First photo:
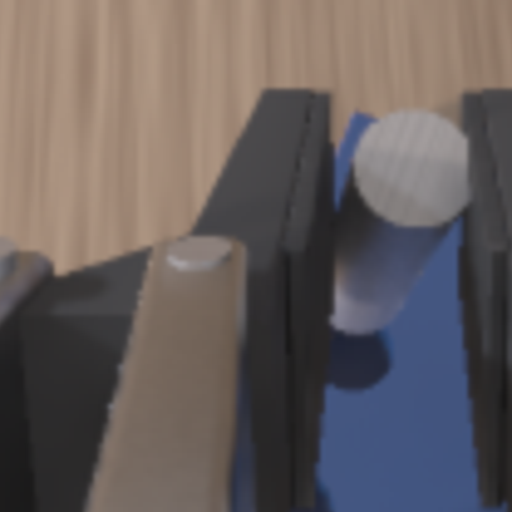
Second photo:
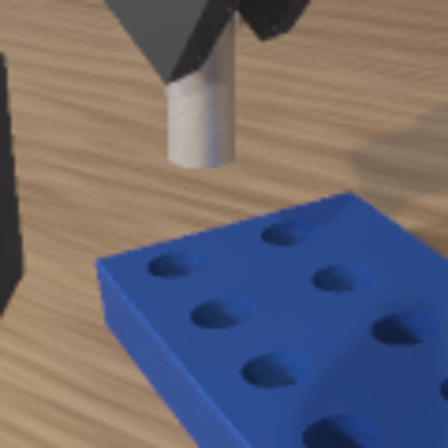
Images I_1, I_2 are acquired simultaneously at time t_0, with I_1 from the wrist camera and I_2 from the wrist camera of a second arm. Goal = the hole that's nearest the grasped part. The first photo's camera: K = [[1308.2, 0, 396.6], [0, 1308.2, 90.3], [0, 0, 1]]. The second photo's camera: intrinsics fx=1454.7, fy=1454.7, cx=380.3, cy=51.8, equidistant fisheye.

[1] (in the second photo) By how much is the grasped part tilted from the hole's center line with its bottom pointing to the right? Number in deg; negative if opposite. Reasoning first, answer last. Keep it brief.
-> Bottom at (201, 157)
10 mm back along its center line: (201, 102)
If it were straight, that would be at (194, 103)
The difference has a component of 6.4 px to the right
At about 5.8 px/mm, that's 6.4 / 5.8 = 1.1 mm
Its rear end leans asin(1.1 / 10) = 6° that way, so its bottom points to the left
Answer: -6
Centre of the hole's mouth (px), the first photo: (353, 350)
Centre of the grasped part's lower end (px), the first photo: (358, 287)
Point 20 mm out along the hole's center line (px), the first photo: (356, 311)
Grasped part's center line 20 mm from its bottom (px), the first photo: (380, 242)
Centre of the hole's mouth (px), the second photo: (222, 312)
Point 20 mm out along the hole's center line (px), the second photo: (209, 213)
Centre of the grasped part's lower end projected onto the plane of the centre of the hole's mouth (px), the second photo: (223, 313)
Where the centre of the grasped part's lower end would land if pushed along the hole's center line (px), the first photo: (353, 351)
